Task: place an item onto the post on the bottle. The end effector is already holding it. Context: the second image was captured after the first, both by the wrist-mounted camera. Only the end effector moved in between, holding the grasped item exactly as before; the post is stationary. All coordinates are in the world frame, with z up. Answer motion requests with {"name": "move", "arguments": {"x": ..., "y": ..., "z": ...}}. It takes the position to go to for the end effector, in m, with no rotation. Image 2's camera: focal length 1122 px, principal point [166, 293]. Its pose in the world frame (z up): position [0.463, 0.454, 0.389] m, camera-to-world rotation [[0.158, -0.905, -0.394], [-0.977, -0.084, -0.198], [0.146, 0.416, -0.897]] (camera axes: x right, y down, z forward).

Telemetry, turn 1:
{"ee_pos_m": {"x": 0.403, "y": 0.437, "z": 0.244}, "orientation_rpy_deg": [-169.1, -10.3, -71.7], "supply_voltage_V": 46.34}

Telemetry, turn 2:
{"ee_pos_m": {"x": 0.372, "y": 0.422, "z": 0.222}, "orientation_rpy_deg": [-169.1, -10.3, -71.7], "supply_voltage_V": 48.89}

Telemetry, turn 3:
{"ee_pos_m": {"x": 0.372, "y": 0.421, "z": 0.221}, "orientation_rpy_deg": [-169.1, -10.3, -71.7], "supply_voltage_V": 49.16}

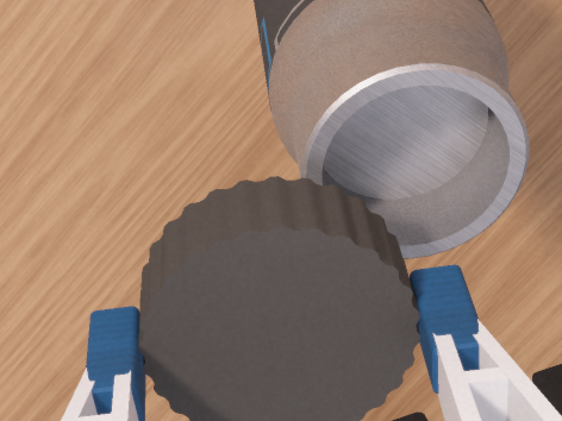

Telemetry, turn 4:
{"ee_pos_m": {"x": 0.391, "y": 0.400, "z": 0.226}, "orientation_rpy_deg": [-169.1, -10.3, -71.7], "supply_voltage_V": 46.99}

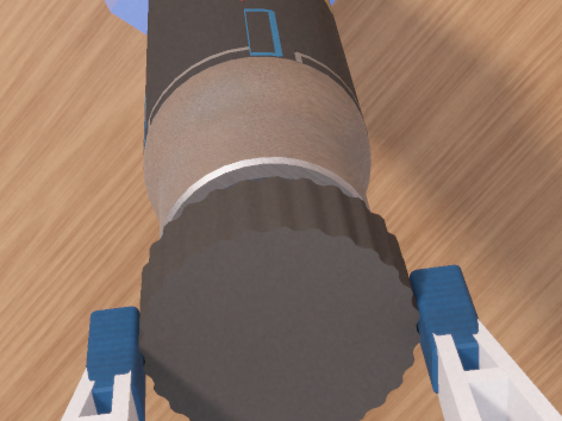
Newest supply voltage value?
46.99 V
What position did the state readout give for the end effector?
{"x": 0.391, "y": 0.400, "z": 0.226}
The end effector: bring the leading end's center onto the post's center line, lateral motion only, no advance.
{"name": "move", "arguments": {"x": 0.391, "y": 0.400, "z": 0.226}}
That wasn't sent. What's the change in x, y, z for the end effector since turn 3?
{"x": 0.019, "y": -0.021, "z": 0.005}
